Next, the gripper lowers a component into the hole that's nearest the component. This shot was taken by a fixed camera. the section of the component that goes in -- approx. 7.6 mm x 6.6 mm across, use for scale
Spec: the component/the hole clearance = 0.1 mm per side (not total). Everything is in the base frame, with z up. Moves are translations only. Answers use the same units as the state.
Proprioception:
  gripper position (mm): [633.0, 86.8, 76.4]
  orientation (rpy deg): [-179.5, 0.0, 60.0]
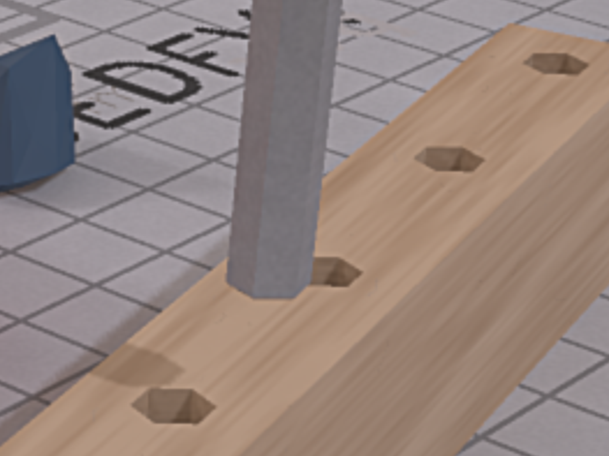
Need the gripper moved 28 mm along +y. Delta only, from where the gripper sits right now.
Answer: [0.0, 28.0, 0.0]
